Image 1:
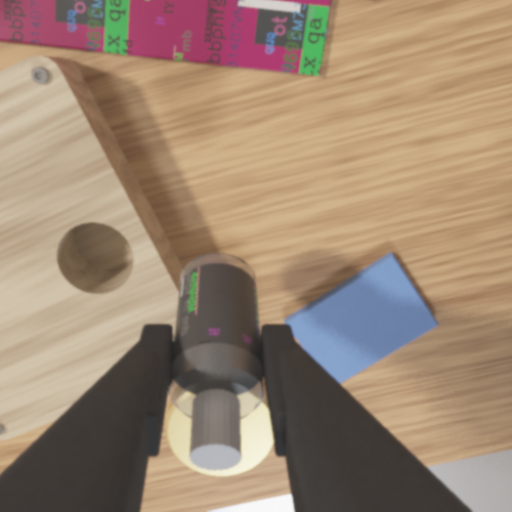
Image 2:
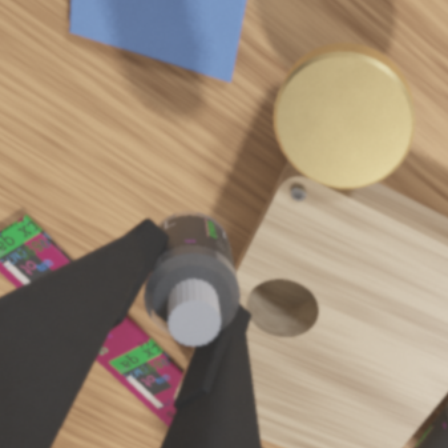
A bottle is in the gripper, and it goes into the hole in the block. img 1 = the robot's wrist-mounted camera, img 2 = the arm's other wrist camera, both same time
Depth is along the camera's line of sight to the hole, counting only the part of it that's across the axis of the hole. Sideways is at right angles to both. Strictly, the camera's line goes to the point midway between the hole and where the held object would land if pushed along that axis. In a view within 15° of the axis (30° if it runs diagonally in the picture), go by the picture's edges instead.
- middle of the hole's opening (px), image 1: (95, 259)
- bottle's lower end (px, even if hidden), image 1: (218, 276)
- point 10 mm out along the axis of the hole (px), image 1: (86, 272)
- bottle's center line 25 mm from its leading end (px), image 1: (217, 349)
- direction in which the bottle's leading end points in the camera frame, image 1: [0.01, -0.61, 0.79]
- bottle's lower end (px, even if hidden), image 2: (189, 246)
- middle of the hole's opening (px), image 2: (282, 309)
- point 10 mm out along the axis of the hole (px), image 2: (278, 328)
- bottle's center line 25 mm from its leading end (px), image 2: (191, 278)
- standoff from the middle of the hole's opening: 11.6 mm
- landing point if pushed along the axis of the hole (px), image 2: (199, 225)
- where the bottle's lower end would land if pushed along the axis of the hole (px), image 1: (218, 260)

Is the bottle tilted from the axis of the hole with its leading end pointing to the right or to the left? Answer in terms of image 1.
left

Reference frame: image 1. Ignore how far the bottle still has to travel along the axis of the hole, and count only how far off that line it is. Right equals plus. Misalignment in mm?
35.4 mm

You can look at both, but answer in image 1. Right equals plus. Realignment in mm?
-35.4 mm

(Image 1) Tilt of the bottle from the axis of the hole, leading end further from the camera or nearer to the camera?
nearer

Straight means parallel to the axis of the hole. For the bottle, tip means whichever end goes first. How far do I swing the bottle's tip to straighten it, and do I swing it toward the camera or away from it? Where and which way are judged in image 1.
20°, away from the camera

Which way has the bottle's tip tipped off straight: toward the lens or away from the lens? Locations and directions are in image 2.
Away from the lens, by 17°.

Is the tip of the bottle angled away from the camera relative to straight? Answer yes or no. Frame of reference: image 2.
yes
